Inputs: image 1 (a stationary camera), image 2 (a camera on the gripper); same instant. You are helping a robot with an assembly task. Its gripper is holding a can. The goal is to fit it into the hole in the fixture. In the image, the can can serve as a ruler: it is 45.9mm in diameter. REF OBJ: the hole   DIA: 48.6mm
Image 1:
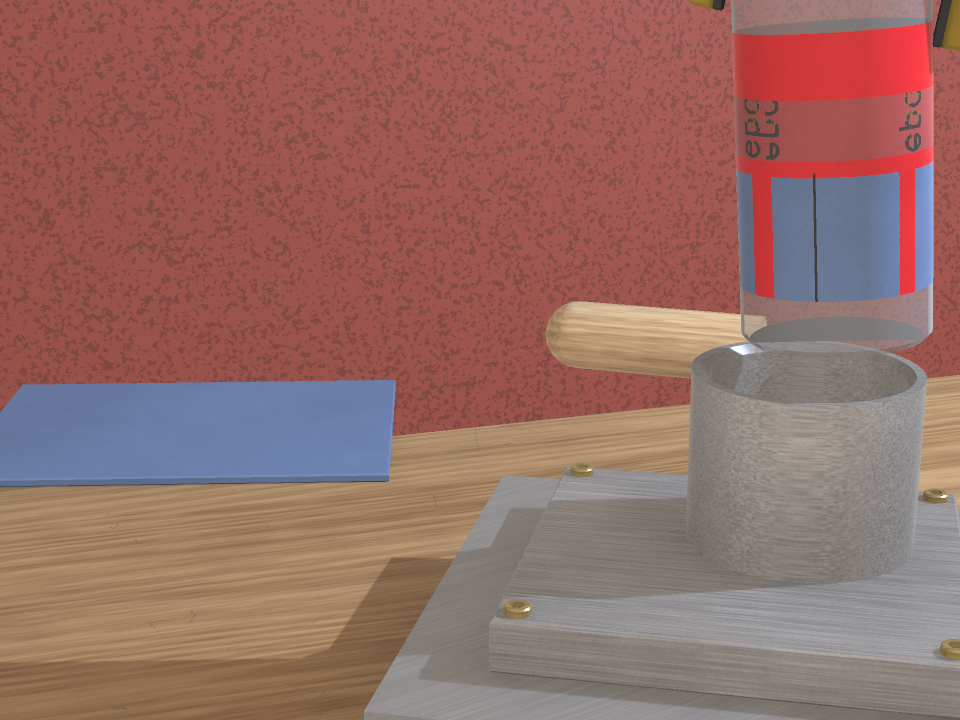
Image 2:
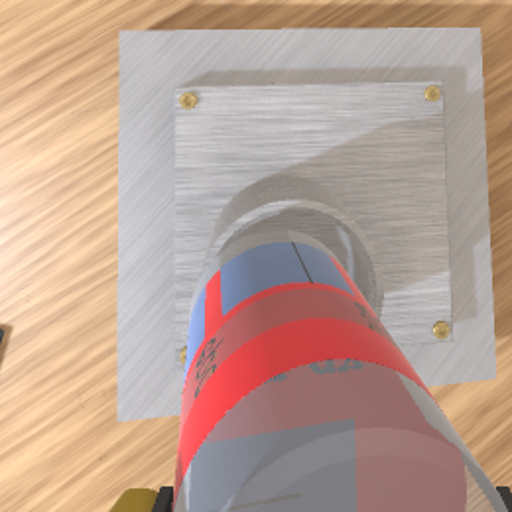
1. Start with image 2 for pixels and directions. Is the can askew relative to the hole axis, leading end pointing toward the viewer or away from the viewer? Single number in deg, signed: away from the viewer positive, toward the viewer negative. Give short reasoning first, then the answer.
If it were straight, the can would be seen about 22° from end-on
It's seen about 23° from end-on
Its rear end leans 23 - 22 = 1° away from the viewer, so its leading end points toward the viewer
=> -1

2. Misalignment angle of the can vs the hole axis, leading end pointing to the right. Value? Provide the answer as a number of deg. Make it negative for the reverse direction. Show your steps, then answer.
Leading end at [272, 309]
50 mm back along its center line: [300, 416]
If it were straight, that would be at [282, 414]
The difference has a component of 18.1 px to the right
At about 5.21 px/mm, that's 18.1 / 5.21 = 3.5 mm
Its rear end leans asin(3.5 / 50) = 4° that way, so its leading end points to the left
=> -4
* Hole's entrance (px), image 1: [807, 370]
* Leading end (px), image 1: [836, 336]
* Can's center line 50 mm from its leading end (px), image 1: [832, 132]
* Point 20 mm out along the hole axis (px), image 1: [812, 292]
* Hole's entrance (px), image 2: [292, 295]
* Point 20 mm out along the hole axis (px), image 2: [297, 324]
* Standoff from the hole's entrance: 9.1 mm
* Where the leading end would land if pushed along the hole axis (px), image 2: [271, 296]
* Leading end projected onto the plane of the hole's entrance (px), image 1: [833, 371]

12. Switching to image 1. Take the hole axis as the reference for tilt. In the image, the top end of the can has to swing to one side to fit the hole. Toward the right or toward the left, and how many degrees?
Toward the right, 4°

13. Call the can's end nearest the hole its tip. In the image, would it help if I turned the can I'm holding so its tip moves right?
No

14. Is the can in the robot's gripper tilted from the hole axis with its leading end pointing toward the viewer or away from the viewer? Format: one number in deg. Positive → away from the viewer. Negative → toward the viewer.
-1

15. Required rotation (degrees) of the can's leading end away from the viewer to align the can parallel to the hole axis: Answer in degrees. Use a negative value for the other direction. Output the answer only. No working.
1
